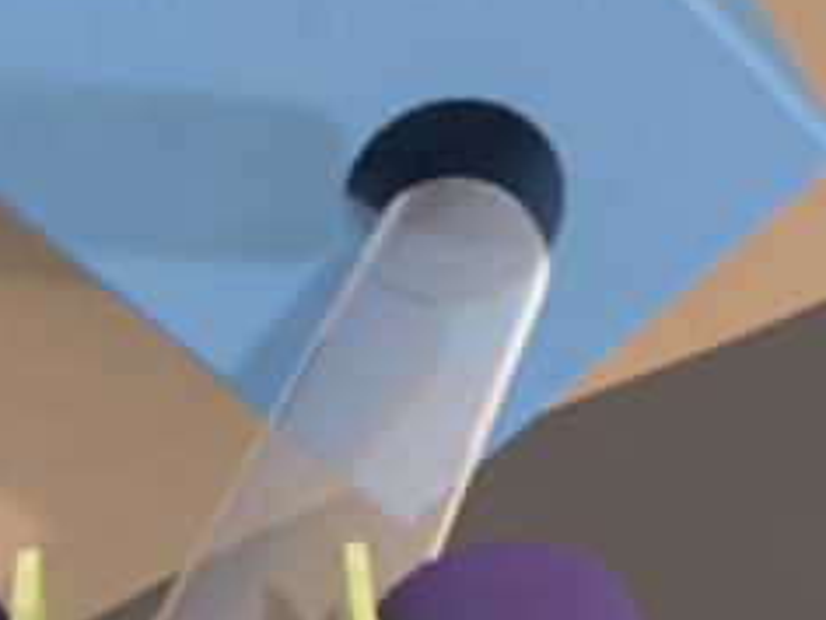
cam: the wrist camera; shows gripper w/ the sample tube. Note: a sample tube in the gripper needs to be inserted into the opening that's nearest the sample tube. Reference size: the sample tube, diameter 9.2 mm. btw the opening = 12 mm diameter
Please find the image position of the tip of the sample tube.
(462, 254)

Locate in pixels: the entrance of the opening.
(452, 206)

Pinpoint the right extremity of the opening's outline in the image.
(564, 177)

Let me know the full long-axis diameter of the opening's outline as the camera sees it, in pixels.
229

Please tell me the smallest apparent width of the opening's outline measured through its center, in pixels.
204

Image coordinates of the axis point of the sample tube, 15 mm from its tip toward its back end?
(386, 413)

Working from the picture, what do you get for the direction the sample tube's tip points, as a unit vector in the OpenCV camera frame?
[0.34, -0.65, 0.68]

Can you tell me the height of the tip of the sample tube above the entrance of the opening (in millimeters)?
5.9

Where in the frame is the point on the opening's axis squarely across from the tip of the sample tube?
(463, 256)

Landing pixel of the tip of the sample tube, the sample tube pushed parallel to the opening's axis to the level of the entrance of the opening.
(452, 204)

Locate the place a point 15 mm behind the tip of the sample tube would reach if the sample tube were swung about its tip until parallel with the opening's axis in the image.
(494, 405)

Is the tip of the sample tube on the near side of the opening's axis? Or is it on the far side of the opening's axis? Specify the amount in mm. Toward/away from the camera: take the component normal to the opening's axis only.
0.1 mm to the near side

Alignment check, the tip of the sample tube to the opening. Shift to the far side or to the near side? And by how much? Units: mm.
0.1 mm to the far side

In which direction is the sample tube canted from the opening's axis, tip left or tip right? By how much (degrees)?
19° right

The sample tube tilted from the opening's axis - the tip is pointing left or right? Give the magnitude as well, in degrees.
19° right
